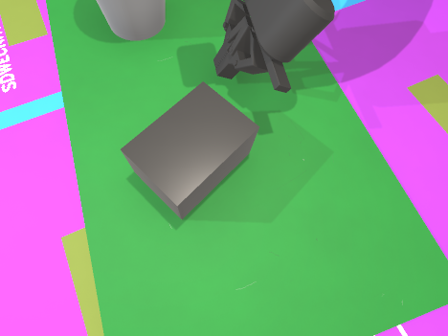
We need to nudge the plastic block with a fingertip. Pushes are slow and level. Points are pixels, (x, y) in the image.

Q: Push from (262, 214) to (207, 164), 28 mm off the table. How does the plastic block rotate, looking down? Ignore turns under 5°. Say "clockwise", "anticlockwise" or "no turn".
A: no turn
